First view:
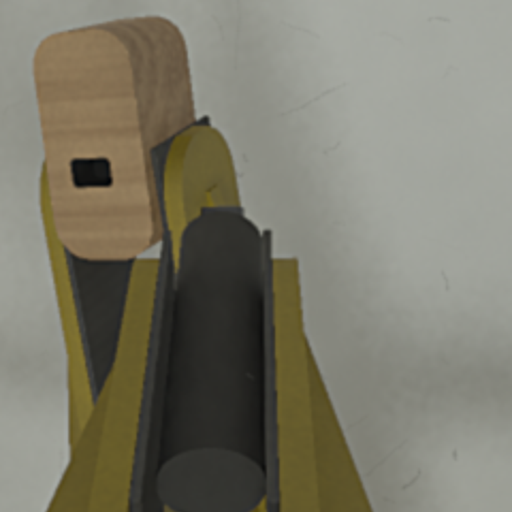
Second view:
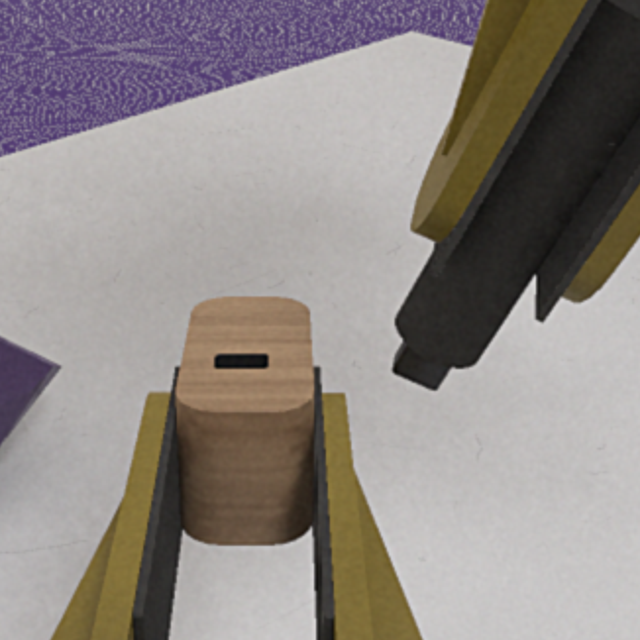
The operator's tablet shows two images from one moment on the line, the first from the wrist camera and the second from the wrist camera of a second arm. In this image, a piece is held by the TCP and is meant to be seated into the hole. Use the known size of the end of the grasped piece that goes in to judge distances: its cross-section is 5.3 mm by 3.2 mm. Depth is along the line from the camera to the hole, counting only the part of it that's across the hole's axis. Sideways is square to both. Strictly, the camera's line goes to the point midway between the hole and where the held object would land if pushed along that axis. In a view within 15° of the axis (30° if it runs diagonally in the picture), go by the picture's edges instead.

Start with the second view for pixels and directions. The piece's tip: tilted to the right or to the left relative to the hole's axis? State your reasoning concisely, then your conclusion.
Tip at (415, 373)
30 mm back along its center line: (552, 150)
If it were straight, that would be at (427, 94)
The difference has a component of 114.7 px to the right
At about 10.82 px/mm, that's 114.7 / 10.82 = 10.6 mm
Its back end leans asin(10.6 / 30) = 21° that way, so its tip points to the left
=> Left
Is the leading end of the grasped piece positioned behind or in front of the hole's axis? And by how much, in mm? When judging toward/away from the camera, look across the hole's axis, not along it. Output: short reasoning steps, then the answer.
The second view: tip at (415, 373), hole at (241, 361)
The first view: tip at (222, 217), hole at (91, 172)
Let g be the gap along the axis, d the offset away from the second view's camera, and s the offset to the right in the second view
s ≈ 18.8 mm
In the second view it looks -1.6 mm out along the axis: 0.9 g + 0.44 d - 0.04 s = -1.6
In the first view it looks 11.3 mm across the axis (down is positive): -0.93 d + 0.36 s = 11.3
Solving: g = 1.4 mm, d = -4.9 mm
=> In front, 4.9 mm
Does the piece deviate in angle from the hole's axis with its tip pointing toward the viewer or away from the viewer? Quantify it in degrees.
Away, 17 degrees
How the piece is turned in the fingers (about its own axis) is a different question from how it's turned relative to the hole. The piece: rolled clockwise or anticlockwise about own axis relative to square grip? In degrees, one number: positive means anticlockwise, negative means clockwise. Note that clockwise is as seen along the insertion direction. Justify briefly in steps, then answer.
Across its tip, its midline runs from (392, 363) to (438, 383)
Square in the fingers, that would run from (392, 363) to (438, 383)
So it's rolled about 0°
=> 0
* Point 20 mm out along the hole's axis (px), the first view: (1, 212)
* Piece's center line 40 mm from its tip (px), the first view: (213, 442)
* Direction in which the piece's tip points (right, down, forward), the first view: [0.03, -0.41, 0.91]
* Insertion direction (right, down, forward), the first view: [0.42, -0.16, 0.90]
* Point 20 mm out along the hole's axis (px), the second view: (239, 189)
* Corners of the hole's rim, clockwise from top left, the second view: (216, 353), (268, 353), (267, 368), (214, 368)
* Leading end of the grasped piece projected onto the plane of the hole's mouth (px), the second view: (414, 385)
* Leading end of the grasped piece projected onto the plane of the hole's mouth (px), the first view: (227, 214)
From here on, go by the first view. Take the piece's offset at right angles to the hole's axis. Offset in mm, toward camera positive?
14.9 mm
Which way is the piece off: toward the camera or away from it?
Toward the camera, 14.9 mm.
